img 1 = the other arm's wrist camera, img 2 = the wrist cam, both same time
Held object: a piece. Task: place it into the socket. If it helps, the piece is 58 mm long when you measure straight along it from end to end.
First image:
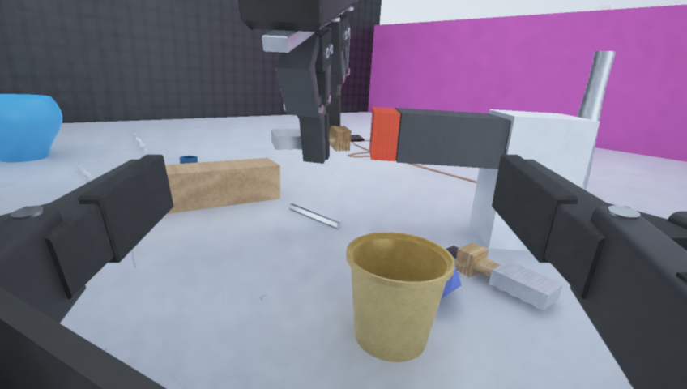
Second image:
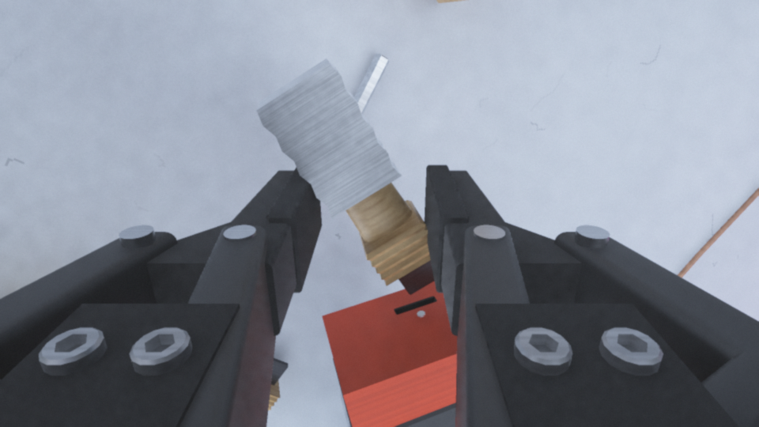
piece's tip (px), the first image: (361, 138)
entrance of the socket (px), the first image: (370, 139)
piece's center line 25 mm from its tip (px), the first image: (325, 138)
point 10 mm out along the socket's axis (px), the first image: (355, 138)
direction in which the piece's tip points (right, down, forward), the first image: [0.95, -0.06, 0.31]
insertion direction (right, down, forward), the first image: [1.00, 0.07, -0.02]
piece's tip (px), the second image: (426, 283)
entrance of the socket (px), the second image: (415, 305)
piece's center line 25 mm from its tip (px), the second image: (377, 210)
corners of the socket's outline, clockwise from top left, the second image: (394, 309), (433, 296), (436, 300), (397, 314)
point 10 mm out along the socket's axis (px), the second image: (410, 273)
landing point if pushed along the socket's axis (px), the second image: (429, 301)
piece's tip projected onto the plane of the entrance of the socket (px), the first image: (370, 138)
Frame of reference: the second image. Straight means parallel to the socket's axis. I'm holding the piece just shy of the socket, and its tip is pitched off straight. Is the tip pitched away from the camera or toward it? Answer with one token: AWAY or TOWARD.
AWAY
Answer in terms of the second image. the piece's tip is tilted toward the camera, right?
no
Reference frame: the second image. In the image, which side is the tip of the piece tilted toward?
Right
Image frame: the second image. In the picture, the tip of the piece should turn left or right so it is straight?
left
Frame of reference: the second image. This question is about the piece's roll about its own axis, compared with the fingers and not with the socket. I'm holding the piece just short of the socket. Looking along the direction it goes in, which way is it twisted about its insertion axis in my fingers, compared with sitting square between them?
Counterclockwise
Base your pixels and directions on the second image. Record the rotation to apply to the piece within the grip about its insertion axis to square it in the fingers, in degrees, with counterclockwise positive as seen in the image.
-13°
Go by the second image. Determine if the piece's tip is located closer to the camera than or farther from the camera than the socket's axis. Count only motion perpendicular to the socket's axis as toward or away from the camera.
farther
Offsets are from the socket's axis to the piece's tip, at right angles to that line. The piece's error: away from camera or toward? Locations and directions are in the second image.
Away from the camera.
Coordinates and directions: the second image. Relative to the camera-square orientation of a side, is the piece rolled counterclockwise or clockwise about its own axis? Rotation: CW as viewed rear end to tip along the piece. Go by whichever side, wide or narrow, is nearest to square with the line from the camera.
clockwise
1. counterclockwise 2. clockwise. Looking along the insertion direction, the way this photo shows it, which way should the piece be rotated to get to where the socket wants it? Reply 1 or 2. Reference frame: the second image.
1
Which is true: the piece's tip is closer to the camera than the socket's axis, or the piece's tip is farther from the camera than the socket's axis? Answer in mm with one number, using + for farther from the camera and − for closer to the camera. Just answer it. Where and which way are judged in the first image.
3.7
